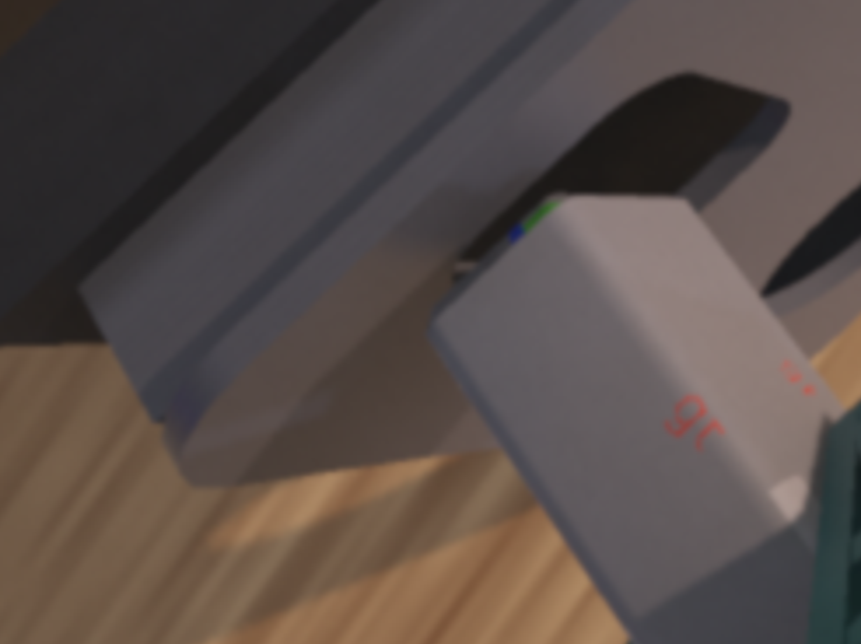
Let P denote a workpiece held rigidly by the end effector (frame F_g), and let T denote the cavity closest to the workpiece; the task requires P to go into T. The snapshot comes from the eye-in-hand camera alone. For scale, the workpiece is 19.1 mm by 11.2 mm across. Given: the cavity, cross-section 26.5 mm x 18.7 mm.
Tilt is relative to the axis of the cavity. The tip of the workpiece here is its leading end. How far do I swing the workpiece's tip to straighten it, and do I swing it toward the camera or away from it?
2.5°, away from the camera
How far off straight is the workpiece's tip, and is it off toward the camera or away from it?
2.5°, toward the camera
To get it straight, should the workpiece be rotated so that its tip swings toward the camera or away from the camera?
Away from the camera
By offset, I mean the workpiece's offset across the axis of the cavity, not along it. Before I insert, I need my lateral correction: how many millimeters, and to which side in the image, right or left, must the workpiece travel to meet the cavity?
5.9 mm, right
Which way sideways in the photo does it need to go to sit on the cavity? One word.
right
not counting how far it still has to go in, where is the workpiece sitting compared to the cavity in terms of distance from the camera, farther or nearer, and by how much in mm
nearer, 6.0 mm
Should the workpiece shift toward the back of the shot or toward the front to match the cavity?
Toward the back
